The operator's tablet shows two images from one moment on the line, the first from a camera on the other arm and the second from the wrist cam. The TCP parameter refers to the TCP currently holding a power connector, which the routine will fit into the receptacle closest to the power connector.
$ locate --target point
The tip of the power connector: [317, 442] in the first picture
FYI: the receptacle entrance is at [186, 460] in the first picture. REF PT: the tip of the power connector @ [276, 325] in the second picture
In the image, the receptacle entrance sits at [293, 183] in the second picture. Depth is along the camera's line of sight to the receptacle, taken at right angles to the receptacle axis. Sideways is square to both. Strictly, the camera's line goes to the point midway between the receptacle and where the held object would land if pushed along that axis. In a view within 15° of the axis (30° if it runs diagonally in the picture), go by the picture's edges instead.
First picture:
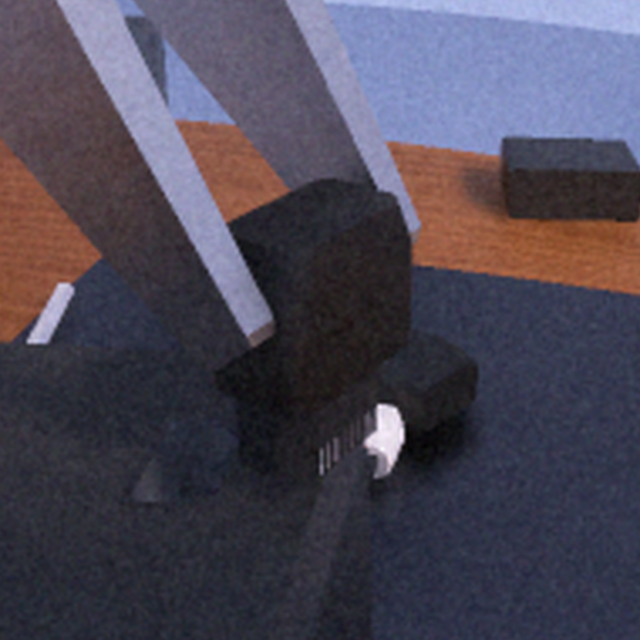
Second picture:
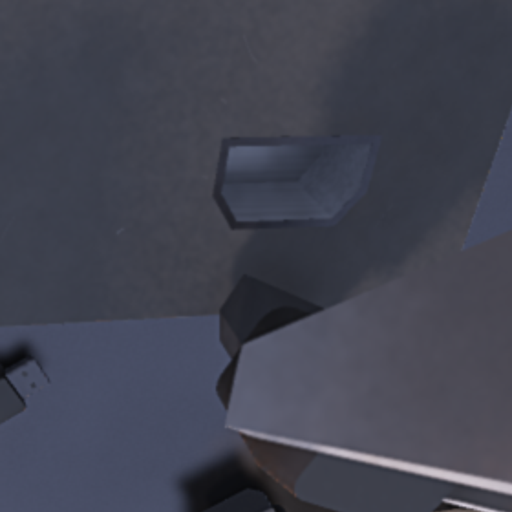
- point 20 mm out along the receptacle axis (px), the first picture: [169, 328]
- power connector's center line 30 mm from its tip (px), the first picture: [312, 224]
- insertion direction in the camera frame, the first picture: [-0.02, 0.78, 0.62]
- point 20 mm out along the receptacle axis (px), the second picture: [362, 257]
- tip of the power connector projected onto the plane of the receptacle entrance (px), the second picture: [263, 308]
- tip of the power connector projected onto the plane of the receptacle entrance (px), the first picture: [318, 472]
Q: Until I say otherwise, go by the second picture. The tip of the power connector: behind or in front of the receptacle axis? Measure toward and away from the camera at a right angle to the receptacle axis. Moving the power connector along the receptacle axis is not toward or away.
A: behind
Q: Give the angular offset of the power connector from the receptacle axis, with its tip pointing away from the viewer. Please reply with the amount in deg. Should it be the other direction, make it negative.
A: -1.1
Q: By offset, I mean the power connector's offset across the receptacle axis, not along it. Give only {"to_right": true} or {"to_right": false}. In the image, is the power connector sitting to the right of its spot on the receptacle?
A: {"to_right": false}
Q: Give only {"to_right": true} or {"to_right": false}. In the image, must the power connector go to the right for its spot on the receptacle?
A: {"to_right": true}
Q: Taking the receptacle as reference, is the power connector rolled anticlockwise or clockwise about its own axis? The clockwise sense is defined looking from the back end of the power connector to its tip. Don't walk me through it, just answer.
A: clockwise
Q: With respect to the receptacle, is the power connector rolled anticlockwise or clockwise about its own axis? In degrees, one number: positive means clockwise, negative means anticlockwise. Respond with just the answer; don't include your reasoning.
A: 25.2
